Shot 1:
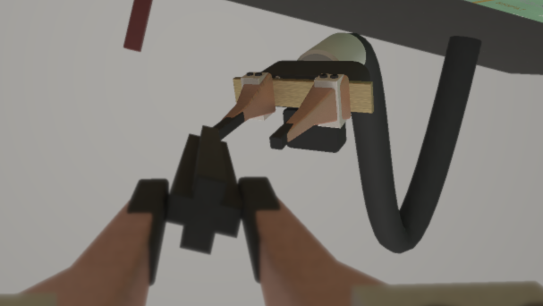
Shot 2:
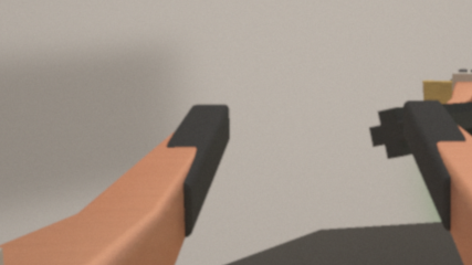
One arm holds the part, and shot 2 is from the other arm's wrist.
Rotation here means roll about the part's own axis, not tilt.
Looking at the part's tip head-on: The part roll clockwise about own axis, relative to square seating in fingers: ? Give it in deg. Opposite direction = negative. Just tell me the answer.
-14
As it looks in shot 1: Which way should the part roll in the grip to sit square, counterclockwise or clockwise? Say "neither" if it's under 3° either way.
counterclockwise
